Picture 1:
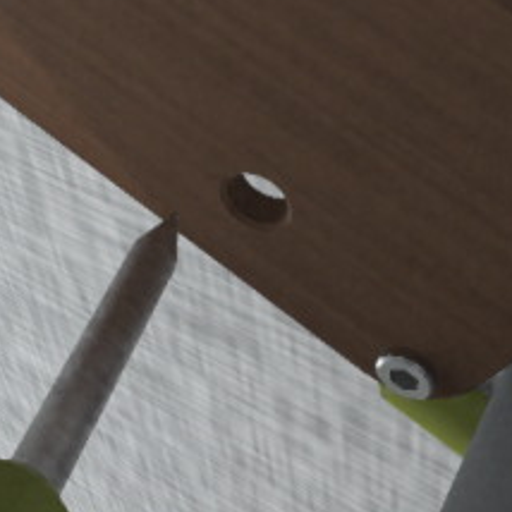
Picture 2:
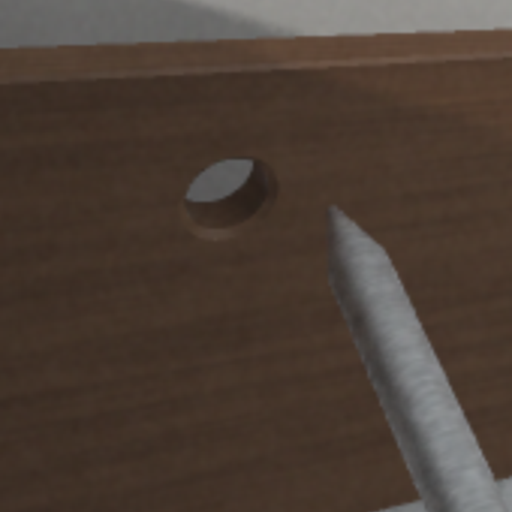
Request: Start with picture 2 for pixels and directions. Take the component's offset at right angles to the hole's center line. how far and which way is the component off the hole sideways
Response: 6.2 mm right
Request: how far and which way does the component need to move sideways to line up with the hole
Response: 6.2 mm left
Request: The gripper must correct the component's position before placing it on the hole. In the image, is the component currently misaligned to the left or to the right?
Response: To the right
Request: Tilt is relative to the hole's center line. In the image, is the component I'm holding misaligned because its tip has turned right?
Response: Yes
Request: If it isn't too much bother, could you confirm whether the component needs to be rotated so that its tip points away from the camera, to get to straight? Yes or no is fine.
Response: Yes
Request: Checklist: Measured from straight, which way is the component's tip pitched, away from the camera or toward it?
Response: The tip is pitched 6° toward the camera.
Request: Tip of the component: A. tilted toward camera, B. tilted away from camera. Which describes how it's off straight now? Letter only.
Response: A
